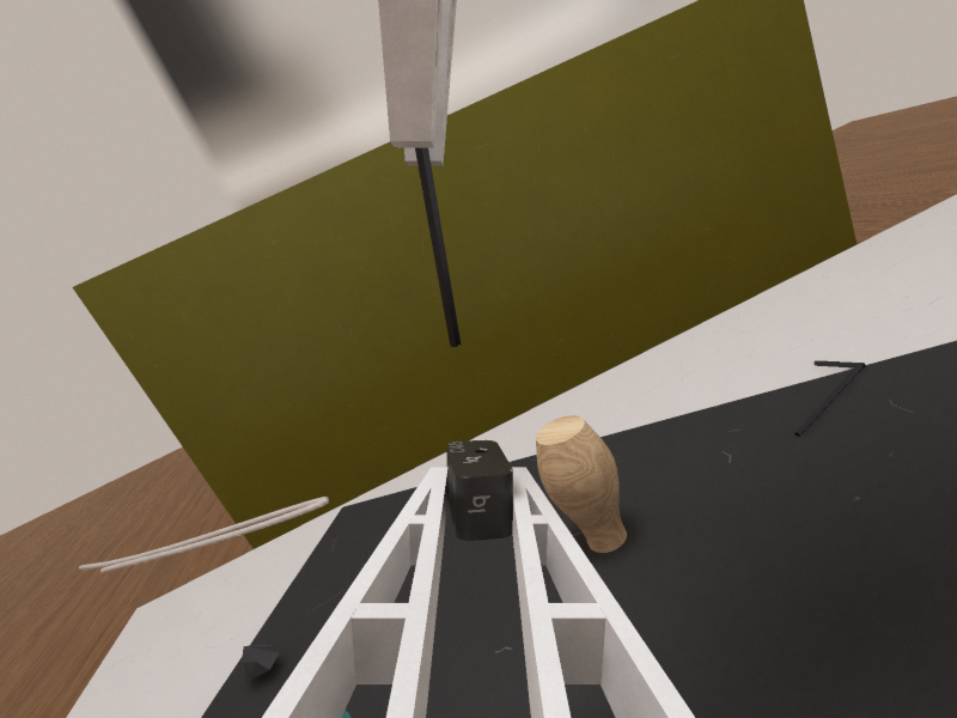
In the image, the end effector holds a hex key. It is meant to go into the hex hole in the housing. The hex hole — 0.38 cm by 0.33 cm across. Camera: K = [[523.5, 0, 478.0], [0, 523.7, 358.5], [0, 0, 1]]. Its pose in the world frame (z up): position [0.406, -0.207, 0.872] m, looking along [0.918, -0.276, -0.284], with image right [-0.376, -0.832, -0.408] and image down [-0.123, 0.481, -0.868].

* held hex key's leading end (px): [455, 344]
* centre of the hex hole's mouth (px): [481, 450]
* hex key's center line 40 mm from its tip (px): [428, 190]
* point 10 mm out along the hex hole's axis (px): [480, 415]
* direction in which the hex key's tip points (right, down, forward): [0.13, 0.87, 0.48]
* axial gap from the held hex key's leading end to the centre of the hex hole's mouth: 29.3 mm
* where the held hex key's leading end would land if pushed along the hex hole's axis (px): [457, 451]
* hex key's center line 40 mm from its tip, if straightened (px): [451, 188]
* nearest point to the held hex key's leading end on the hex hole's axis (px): [479, 344]
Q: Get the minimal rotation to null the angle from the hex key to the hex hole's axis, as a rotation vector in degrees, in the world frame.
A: [14, 15, 7]
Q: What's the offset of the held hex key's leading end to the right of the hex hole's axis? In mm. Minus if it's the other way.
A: -6.3
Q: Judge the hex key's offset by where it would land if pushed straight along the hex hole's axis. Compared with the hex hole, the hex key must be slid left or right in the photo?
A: Right
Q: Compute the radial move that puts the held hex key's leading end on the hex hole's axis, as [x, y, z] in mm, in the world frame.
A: [-1.8, -5.5, -2.6]
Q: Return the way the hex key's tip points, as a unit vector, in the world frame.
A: [0.28, 0.18, -0.94]
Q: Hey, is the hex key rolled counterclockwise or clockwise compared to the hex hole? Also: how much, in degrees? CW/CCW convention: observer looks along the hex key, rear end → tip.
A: Can't tell exactly from this view: probably between 35° clockwise and 10° counterclockwise. I'd look again from closer, or from another side.
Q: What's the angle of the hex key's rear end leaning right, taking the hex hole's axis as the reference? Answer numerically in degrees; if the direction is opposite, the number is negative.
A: -7
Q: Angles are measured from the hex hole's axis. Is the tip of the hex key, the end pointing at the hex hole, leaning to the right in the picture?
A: Yes
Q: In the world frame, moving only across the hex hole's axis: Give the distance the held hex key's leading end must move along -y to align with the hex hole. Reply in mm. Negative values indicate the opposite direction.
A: 5.5
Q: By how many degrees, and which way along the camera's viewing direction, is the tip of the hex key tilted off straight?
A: 21° away from the camera
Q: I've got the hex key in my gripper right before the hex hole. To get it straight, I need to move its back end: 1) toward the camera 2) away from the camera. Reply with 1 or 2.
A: 2
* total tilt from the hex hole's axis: 22°
